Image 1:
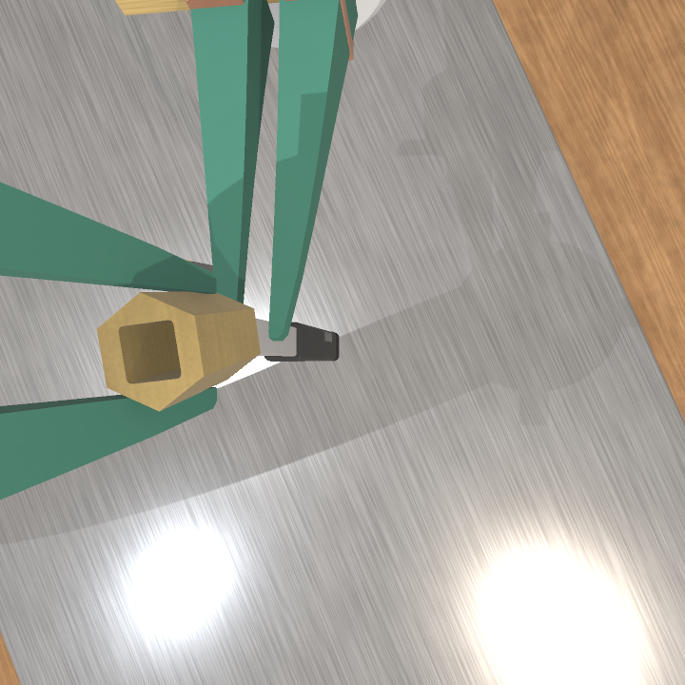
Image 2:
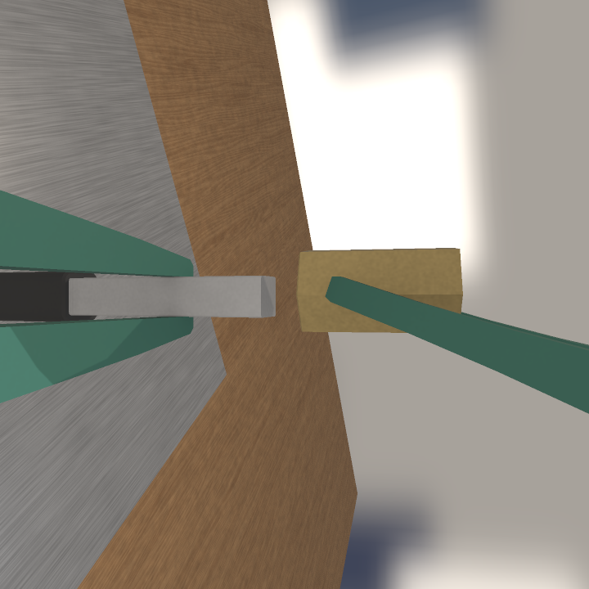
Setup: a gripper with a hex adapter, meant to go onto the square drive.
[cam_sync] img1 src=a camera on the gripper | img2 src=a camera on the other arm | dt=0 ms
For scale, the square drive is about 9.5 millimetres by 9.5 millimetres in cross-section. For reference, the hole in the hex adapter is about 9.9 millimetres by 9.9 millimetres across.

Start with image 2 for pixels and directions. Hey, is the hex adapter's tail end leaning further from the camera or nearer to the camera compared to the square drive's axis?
further
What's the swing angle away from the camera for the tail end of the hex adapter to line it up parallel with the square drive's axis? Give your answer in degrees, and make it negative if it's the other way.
-7
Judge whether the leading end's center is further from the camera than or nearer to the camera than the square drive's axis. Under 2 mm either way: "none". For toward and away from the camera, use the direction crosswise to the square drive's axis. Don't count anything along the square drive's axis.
none
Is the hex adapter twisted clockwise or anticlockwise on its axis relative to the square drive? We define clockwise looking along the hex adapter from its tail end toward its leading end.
anticlockwise
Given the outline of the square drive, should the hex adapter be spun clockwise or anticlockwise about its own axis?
clockwise
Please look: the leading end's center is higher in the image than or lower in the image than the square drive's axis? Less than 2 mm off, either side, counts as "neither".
neither
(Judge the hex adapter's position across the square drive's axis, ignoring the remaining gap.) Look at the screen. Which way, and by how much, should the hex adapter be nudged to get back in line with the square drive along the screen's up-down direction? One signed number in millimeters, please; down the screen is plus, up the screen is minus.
+2 mm
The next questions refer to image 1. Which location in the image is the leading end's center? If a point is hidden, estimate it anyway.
[220, 335]
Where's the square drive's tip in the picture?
[226, 335]
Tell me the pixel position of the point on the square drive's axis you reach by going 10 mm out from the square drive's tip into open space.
[211, 333]
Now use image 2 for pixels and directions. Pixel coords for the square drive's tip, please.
[268, 296]
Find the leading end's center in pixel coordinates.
[304, 289]
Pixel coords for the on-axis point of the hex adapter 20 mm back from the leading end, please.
[393, 289]
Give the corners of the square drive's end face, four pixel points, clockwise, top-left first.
[261, 275], [275, 276], [275, 316], [261, 317]
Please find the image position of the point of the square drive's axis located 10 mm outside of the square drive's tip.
[310, 296]
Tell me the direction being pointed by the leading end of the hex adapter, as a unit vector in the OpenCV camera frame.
[-0.98, 0.00, 0.18]
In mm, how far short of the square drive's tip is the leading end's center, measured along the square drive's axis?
8 mm
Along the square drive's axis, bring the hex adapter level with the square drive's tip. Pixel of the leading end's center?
[269, 289]
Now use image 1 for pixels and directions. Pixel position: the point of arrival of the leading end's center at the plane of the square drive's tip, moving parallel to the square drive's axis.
[233, 337]
